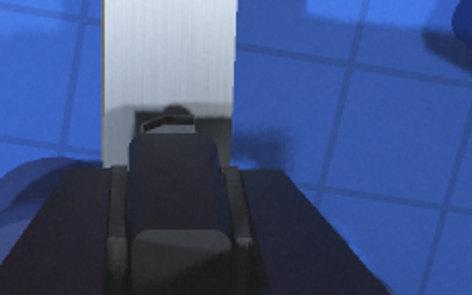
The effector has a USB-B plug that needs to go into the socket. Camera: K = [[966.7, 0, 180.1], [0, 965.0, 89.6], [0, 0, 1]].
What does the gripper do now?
It's lined up and straight, so push it straight in.
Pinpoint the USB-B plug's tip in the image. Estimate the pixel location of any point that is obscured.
[169, 149]
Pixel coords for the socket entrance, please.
[168, 143]
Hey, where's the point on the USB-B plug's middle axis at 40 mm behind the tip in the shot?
[180, 276]
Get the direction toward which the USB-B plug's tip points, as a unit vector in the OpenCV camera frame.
[-0.04, -0.29, 0.96]
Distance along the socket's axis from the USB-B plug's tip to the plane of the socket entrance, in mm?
3 mm
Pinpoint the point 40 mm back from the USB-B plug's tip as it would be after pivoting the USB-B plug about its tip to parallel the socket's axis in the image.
[179, 276]
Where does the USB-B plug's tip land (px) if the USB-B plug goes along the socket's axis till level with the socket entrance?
[168, 142]
